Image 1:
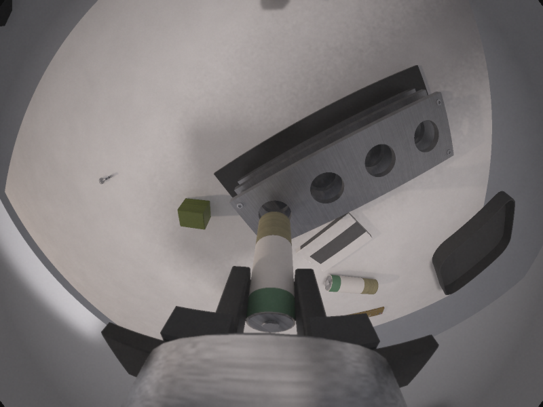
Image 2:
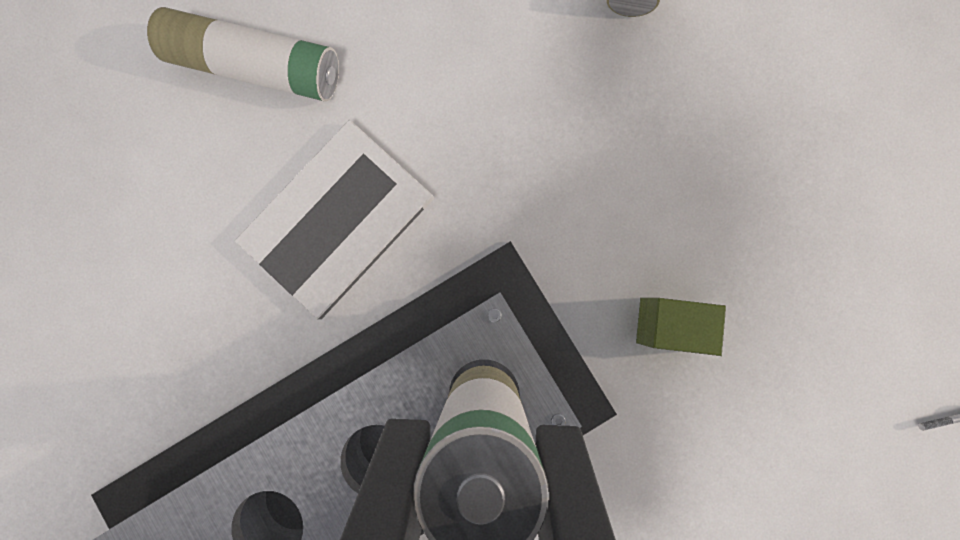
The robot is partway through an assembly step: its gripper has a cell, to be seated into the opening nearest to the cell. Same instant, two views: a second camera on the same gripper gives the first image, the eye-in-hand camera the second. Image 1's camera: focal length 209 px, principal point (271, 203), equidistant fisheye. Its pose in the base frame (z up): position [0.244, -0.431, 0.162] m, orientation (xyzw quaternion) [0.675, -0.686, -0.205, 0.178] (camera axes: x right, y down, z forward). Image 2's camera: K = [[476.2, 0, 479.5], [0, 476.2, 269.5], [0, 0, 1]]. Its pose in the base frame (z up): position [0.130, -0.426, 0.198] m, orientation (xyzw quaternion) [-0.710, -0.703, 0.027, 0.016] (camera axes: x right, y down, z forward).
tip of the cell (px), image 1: (274, 224)
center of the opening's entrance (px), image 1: (274, 214)
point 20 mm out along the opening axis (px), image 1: (274, 233)
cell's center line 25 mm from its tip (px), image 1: (273, 251)
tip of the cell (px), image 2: (484, 400)
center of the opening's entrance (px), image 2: (484, 395)
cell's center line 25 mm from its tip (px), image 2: (483, 422)
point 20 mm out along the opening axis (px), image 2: (483, 409)
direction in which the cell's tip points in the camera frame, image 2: [0.02, 0.06, 1.00]
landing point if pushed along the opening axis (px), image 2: (484, 393)
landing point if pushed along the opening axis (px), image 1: (274, 215)
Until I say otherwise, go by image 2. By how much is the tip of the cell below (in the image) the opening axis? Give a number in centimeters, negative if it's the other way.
-0.06
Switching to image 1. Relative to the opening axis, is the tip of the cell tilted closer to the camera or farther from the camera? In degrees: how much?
0.0°
